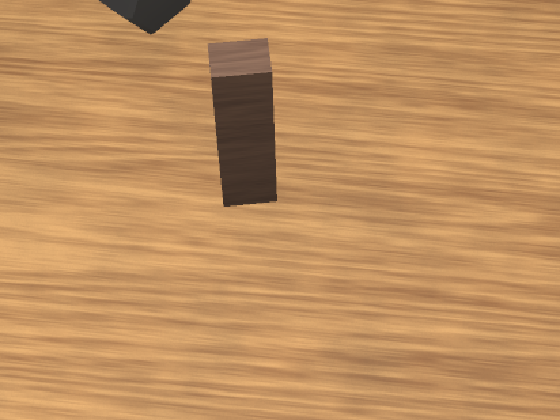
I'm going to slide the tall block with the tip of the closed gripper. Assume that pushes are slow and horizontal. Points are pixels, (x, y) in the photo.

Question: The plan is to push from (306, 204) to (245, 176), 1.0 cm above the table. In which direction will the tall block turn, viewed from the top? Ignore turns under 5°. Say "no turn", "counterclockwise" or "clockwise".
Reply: no turn
